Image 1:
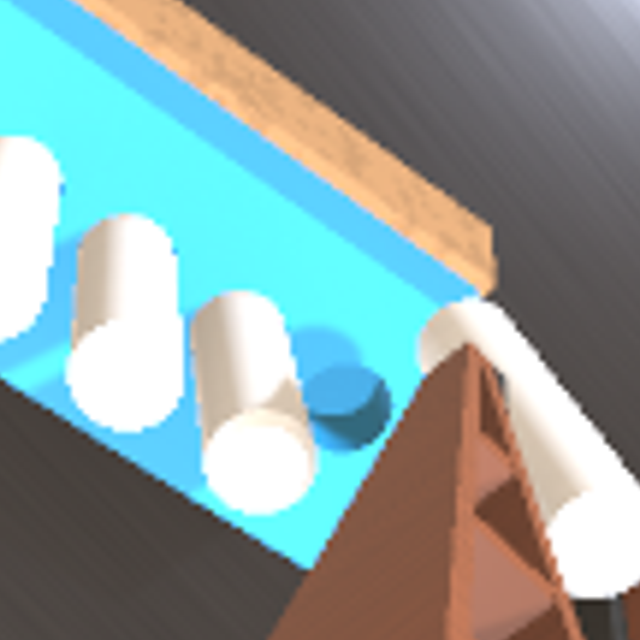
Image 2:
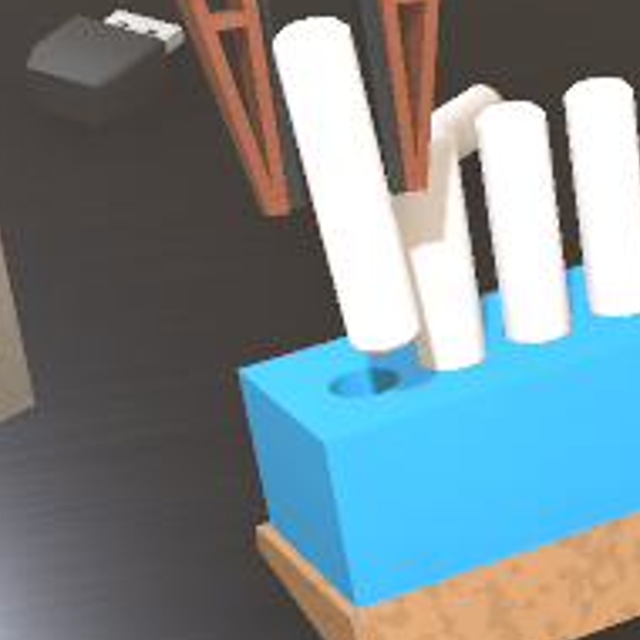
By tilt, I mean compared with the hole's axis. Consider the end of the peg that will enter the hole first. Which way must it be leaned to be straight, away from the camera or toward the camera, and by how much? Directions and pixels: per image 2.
Toward the camera, 3°
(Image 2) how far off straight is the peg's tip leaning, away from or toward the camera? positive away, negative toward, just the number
+3°
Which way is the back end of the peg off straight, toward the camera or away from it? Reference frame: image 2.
Toward the camera, by 3°.
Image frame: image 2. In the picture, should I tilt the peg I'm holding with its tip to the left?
Yes
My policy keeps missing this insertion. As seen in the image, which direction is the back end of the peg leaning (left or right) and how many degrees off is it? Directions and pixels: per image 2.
Left, 4 degrees
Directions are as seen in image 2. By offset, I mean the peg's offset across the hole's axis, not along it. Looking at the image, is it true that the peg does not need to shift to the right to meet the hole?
Yes
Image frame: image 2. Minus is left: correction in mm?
-4 mm
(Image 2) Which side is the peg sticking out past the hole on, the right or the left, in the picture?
right
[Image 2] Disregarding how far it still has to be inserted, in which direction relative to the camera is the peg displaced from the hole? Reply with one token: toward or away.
toward
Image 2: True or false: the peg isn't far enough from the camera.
True
